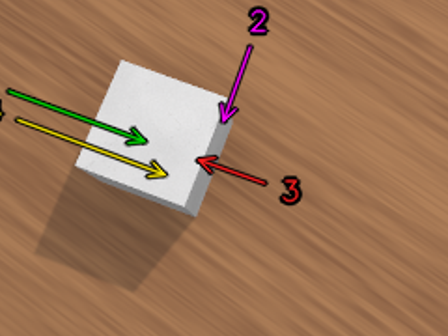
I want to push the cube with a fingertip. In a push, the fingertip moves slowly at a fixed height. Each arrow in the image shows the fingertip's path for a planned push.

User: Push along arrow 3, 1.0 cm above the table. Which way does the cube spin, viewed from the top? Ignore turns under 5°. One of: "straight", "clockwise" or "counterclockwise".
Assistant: straight
